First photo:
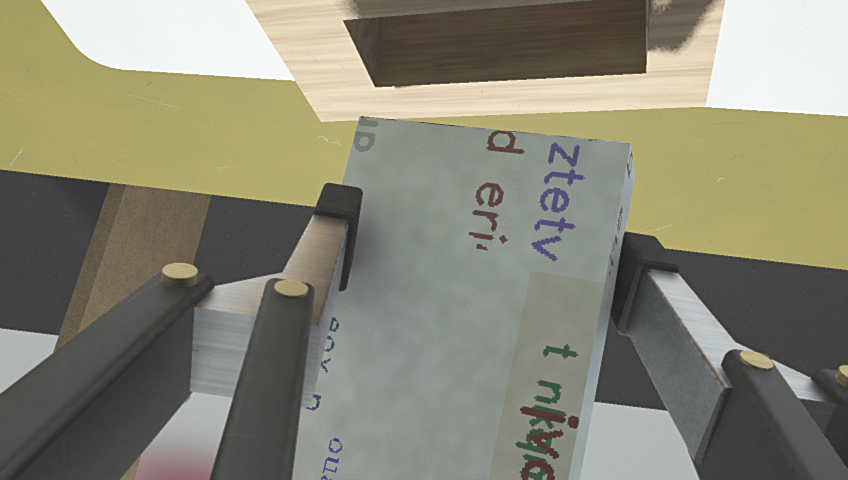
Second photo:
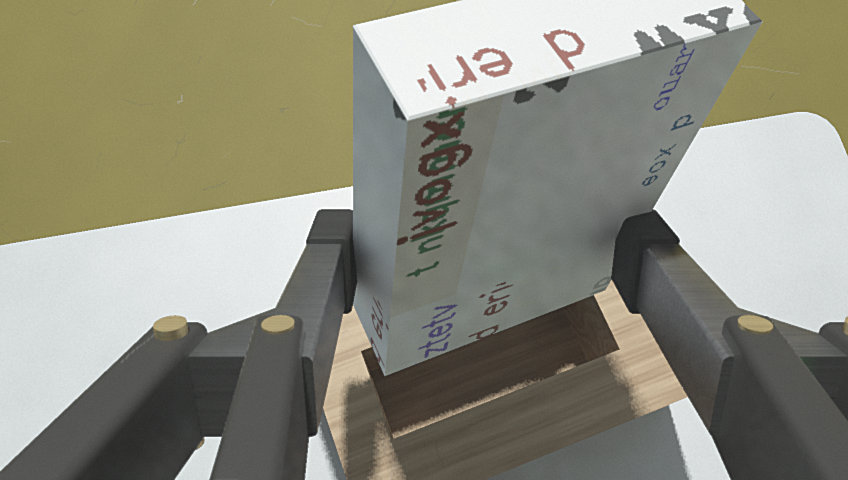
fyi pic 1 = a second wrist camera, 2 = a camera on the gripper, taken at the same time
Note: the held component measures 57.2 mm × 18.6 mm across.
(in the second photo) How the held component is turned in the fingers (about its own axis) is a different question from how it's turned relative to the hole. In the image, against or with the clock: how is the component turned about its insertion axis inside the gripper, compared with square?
against the clock
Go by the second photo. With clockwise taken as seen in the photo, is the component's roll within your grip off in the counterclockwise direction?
Yes
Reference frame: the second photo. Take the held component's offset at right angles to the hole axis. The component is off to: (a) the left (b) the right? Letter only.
a
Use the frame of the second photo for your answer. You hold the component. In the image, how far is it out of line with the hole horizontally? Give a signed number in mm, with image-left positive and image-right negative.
+3.3 mm
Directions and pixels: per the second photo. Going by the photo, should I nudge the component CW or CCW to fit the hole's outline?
Nudge it 3° CW.
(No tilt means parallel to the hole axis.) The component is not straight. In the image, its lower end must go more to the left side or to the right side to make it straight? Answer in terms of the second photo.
right
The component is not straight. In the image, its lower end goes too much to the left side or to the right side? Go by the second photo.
left
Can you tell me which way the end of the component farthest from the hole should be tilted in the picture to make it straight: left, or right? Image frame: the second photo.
Left
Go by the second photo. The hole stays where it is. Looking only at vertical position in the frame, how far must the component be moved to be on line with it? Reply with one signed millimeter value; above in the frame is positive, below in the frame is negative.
-8.7 mm
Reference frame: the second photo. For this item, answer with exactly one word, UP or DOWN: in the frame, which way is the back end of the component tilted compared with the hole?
UP
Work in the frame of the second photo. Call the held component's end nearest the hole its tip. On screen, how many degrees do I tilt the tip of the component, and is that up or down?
14°, up
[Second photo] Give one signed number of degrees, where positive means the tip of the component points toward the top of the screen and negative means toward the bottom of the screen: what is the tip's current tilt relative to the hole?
-14
